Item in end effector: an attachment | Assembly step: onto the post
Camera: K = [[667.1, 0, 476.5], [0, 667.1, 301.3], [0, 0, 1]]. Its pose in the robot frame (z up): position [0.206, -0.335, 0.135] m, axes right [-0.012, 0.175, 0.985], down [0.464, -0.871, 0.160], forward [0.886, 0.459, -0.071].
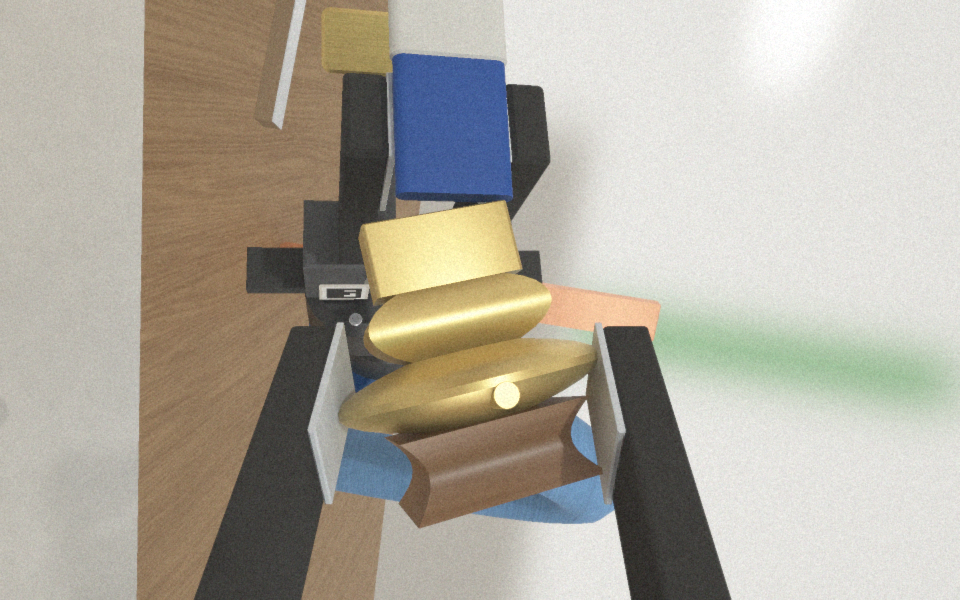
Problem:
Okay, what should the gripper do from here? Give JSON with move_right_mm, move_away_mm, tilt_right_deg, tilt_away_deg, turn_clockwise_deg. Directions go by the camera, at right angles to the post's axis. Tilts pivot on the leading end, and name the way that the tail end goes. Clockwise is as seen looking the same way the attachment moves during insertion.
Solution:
{"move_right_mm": 5.4, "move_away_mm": -3.1, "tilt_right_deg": -11, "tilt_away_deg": -5, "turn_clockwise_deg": 0}
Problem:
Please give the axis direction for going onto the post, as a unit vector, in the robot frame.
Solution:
[-0.28, 0.93, -0.22]
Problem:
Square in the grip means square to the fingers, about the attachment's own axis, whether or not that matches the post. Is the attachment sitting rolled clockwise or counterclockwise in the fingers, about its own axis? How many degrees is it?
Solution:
Clockwise, 14°
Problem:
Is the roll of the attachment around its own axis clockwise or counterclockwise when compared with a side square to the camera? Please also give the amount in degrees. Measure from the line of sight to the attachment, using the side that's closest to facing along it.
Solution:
Clockwise, 13°
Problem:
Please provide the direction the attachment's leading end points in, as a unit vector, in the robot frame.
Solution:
[-0.36, 0.85, -0.39]
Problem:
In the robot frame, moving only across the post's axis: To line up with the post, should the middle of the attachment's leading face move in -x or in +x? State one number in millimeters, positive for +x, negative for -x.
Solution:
-2.9
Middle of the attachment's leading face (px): (431, 218)
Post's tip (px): (455, 197)
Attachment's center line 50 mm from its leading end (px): (484, 443)
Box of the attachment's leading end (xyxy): [357, 198, 506, 237]
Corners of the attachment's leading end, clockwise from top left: (360, 224), (506, 198), (493, 213), (357, 237)
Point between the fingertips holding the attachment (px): (469, 358)
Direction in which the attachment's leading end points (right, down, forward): [-0.23, -0.97, 0.10]
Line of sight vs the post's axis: 70°
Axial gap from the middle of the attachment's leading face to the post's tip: 3.5 mm
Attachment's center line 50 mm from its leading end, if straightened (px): (439, 451)
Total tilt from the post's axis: 12°
